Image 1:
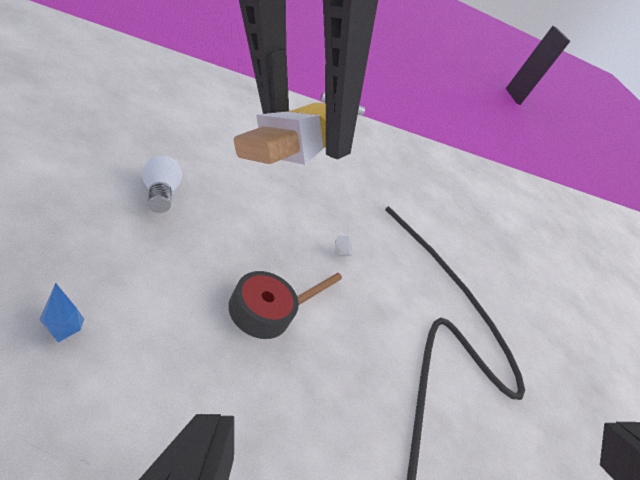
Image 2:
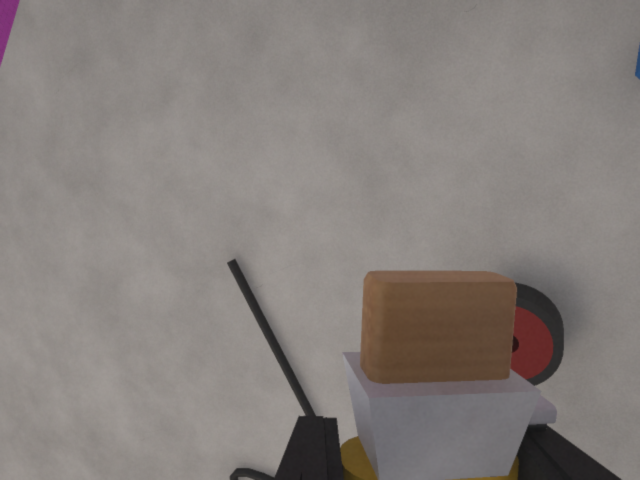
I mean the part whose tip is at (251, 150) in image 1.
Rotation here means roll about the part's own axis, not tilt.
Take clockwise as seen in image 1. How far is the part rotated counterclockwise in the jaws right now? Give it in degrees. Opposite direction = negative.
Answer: 8

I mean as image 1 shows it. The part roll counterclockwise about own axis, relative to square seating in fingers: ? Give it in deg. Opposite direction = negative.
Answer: 8
